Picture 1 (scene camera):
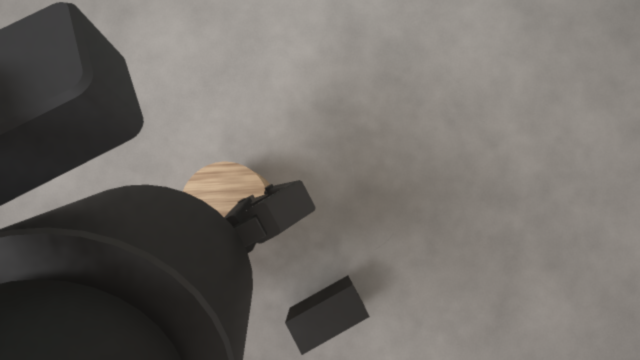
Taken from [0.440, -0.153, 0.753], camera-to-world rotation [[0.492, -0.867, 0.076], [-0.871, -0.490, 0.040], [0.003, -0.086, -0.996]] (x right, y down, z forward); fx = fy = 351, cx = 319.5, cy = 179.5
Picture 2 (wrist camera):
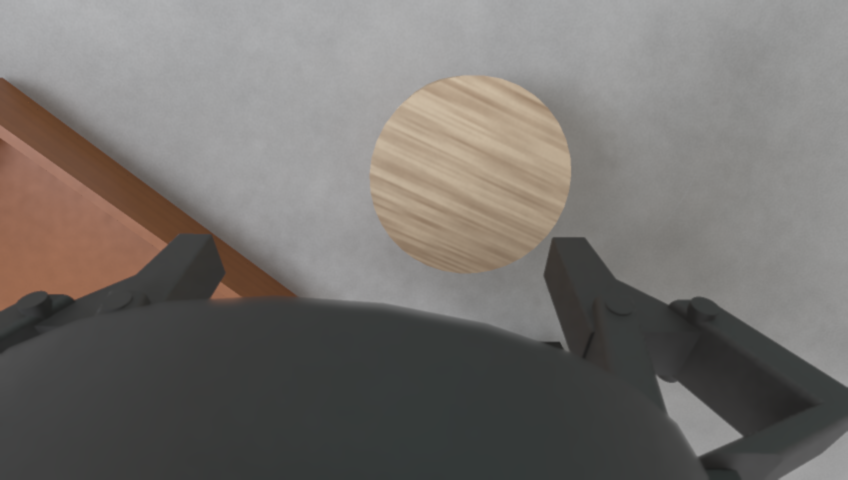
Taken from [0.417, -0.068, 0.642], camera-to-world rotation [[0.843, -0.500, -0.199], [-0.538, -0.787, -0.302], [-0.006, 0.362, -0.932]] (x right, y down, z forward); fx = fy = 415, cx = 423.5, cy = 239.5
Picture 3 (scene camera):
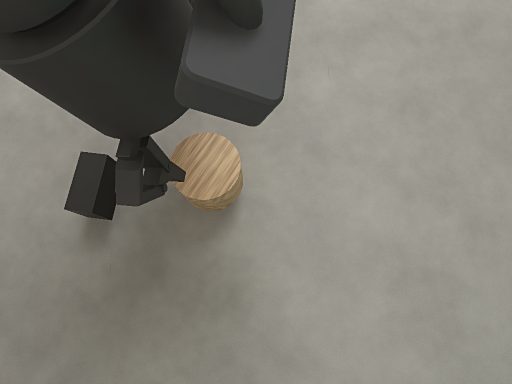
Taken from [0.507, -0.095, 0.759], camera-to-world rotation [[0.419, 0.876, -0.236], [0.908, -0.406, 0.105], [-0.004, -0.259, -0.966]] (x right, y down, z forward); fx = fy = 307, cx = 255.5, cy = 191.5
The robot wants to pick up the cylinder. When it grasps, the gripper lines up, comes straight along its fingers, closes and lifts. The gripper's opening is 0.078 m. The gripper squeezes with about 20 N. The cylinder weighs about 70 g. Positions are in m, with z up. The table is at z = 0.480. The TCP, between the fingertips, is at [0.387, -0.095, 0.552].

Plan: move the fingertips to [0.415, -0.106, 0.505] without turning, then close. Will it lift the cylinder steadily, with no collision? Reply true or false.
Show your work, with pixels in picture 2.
Open fingertips: [368, 184] and [600, 186]
Their height above the table: 0.025 m
Way in: clear.
The fingers overlap it by 0.022 m from their tips.
Width at the pads: 0.057 m
Once gripped, the pads press on it head-on.
Weight: about 70 g
Center of mass: [463, 167]
The pads can hold that.
Answer: true
